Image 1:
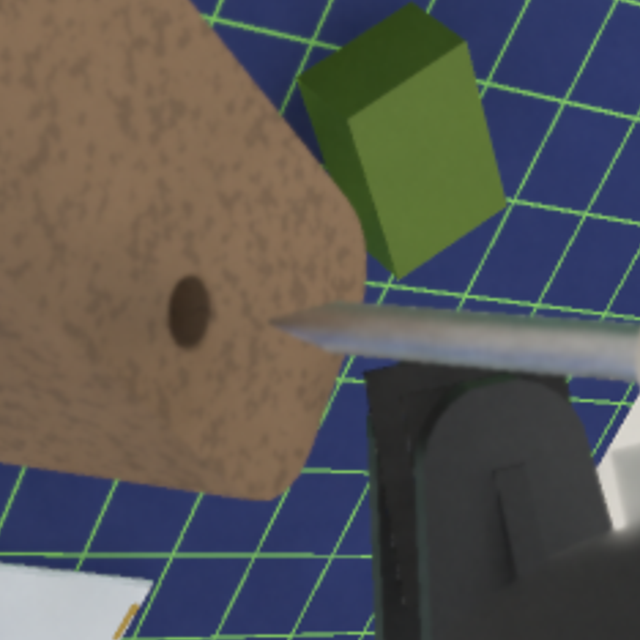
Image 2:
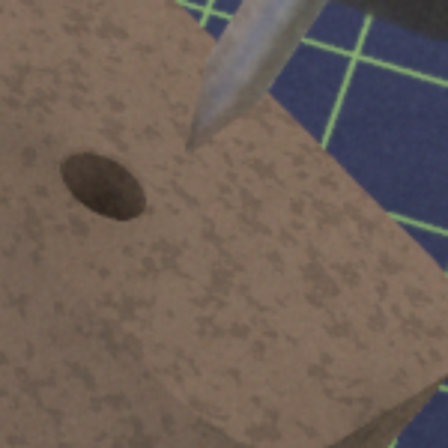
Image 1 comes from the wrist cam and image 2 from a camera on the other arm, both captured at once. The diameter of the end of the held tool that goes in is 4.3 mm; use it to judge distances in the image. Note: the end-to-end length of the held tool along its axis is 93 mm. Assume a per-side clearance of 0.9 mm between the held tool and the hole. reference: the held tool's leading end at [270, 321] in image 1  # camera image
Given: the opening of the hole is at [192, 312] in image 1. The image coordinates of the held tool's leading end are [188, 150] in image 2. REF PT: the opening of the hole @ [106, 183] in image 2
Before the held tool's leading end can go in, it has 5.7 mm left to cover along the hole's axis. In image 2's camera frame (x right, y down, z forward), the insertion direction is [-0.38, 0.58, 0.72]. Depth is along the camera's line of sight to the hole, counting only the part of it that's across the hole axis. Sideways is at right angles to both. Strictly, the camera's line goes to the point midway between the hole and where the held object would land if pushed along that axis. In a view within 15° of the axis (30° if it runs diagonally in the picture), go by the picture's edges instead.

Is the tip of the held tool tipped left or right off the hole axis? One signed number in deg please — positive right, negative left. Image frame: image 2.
0
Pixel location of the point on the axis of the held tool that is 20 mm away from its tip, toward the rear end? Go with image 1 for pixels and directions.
[484, 339]
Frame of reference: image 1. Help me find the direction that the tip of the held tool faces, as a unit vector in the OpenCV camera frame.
[-0.81, -0.10, 0.57]
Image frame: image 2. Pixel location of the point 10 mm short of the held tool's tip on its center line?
[263, 33]
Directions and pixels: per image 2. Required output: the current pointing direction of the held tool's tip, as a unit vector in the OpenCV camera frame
[-0.38, 0.58, 0.72]
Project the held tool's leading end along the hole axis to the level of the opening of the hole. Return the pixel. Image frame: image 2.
[150, 210]
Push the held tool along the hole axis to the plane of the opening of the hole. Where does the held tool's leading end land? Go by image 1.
[215, 317]
